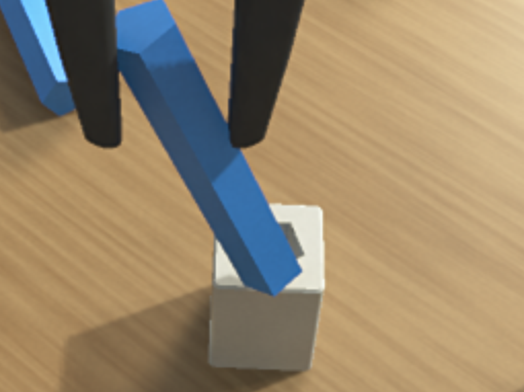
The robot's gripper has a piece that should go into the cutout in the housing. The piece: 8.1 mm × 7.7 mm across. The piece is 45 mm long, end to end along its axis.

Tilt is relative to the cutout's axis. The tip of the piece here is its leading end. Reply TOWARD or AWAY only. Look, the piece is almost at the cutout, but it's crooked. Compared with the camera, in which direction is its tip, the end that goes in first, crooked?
AWAY
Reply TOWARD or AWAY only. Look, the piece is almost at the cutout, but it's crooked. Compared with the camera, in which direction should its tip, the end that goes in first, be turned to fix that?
TOWARD
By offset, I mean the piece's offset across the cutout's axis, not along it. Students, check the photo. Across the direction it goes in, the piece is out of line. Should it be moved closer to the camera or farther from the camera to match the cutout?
Farther
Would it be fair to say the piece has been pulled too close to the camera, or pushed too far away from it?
pulled
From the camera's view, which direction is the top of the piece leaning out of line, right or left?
Left
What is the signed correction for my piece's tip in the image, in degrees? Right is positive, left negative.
-22°
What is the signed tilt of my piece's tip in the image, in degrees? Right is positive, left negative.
22°
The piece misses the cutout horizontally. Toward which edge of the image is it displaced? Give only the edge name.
right
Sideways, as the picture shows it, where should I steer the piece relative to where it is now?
Further left
